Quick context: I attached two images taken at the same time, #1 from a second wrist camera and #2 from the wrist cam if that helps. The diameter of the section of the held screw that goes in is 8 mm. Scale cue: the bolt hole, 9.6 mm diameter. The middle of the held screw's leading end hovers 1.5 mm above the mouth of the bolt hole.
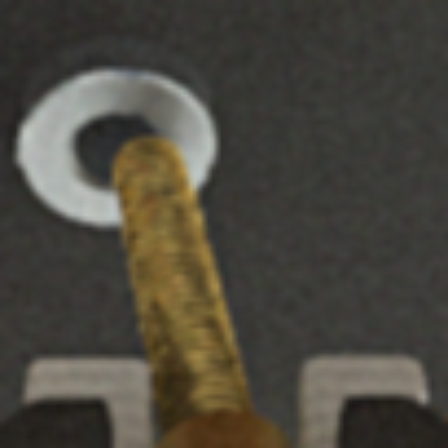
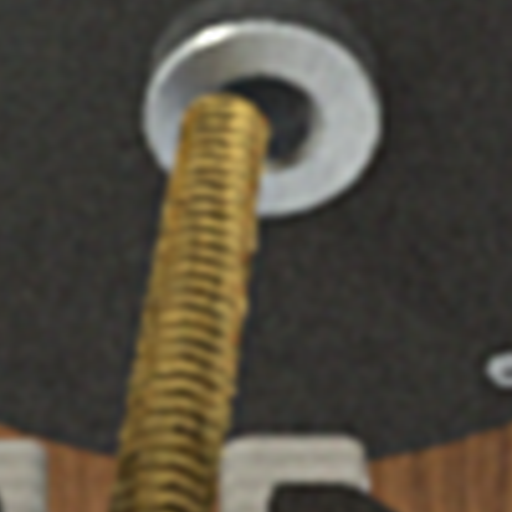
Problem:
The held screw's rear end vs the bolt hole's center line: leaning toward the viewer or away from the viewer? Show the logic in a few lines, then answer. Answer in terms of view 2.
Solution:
Tip at [225, 123]
30 mm back along its center line: [179, 400]
If it were straight, that would be at [212, 355]
The difference has a component of 52.5 px away from the viewer
At about 9.81 px/mm, that's 52.5 / 9.81 = 5.4 mm
Its rear end leans asin(5.4 / 30) = 10° that way, so its tip points toward the viewer
Answer: Away
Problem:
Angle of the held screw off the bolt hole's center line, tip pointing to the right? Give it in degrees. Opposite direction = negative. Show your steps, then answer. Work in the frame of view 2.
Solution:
Tip at [225, 123]
30 mm back along its center line: [179, 400]
If it were straight, that would be at [212, 355]
The difference has a component of 31.9 px to the left
At about 13.11 px/mm, that's 31.9 / 13.11 = 2.4 mm
Its rear end leans asin(2.4 / 30) = 5° that way, so its tip points to the right
Answer: 5
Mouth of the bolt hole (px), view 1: [117, 152]
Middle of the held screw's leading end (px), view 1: [149, 167]
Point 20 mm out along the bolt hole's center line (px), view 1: [121, 285]
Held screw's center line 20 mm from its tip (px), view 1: [172, 270]
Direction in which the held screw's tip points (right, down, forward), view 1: [-0.17, -0.36, 0.92]
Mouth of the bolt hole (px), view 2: [262, 124]
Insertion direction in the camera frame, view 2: [0.07, -0.50, 0.86]
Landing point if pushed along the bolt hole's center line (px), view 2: [225, 114]
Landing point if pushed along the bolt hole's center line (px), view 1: [148, 158]
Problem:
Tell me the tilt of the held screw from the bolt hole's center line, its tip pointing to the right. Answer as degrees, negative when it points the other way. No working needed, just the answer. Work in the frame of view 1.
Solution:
-5
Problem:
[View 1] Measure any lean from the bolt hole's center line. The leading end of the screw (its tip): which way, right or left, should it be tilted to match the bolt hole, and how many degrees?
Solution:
Right, 5°
